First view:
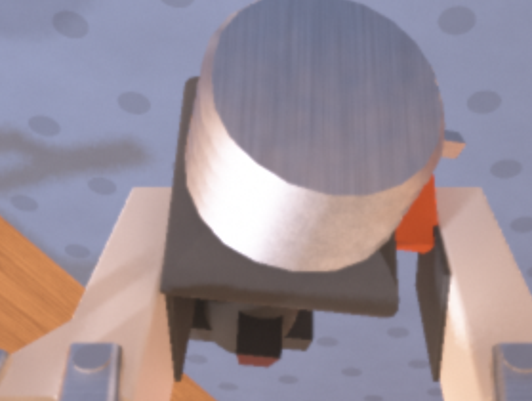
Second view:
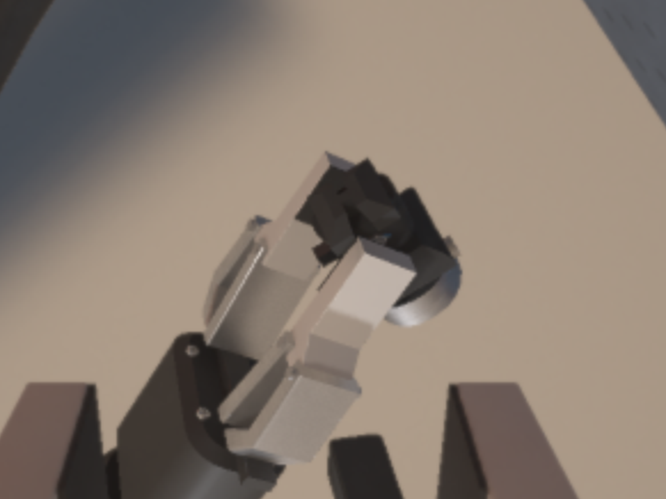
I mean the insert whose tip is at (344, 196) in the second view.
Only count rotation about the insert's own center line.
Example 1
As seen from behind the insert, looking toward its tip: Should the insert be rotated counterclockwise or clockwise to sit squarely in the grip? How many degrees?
1° counterclockwise
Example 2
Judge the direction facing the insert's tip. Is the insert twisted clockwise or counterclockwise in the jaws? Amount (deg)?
1° counterclockwise
